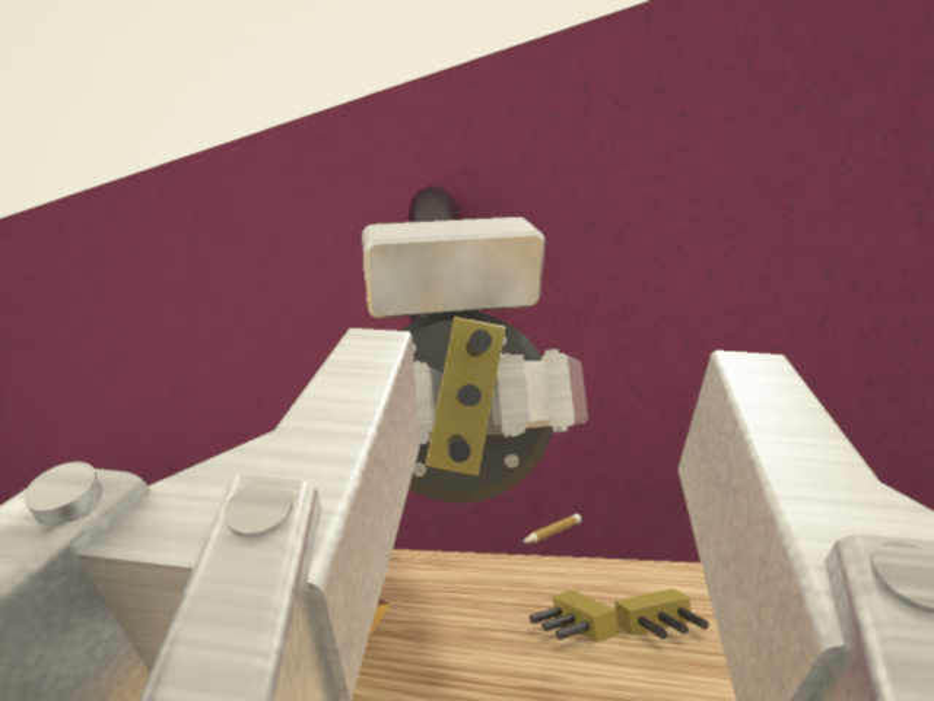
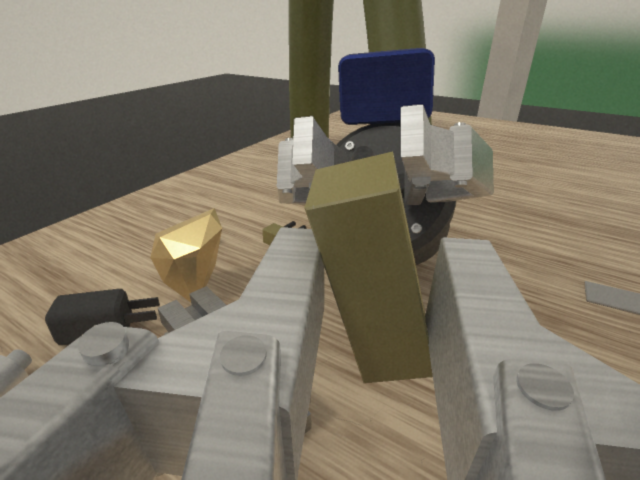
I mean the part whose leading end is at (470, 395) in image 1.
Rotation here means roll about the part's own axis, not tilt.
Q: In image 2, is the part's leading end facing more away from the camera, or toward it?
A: away
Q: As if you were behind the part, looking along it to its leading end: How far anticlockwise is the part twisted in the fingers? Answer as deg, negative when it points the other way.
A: 16
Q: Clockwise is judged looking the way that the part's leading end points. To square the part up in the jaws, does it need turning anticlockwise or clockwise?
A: clockwise
